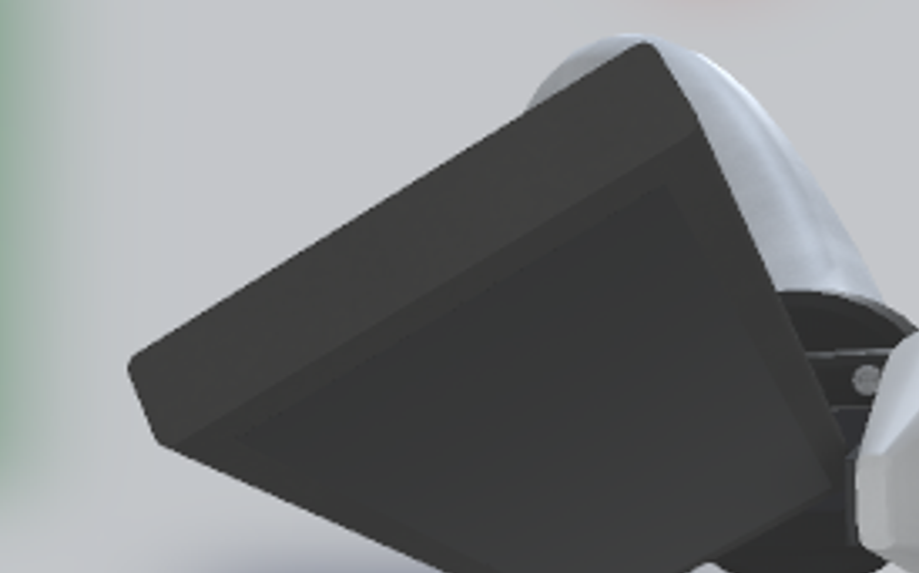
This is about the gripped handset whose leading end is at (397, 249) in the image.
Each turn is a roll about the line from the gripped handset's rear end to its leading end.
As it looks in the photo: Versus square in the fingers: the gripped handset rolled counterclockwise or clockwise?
counterclockwise

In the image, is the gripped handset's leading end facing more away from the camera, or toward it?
toward
